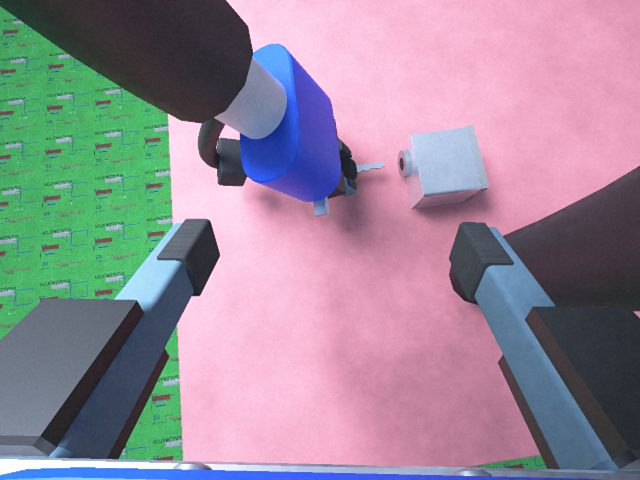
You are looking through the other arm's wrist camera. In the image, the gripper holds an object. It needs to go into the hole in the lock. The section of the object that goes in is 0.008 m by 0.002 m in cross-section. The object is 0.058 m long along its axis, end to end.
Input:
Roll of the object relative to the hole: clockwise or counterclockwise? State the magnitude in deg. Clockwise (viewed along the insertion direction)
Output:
Can't tell exactly from this view: probably between 40.0° clockwise and 21.0° counterclockwise. A closer look or another angle would help.
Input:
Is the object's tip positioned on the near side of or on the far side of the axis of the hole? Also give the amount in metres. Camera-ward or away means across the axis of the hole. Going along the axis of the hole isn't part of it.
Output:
Hard to tell from this view: probably between 0.0060 m to the near side and 0.0090 m to the far side. A closer look or another angle would help.
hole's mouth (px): [401, 164]
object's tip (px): [384, 165]
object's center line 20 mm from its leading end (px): [366, 167]
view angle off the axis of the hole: 72.5°
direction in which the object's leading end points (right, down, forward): [0.99, -0.13, 0.01]
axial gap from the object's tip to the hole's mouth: 0.0186 m
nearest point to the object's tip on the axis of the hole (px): [384, 166]
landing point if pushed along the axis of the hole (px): [401, 163]
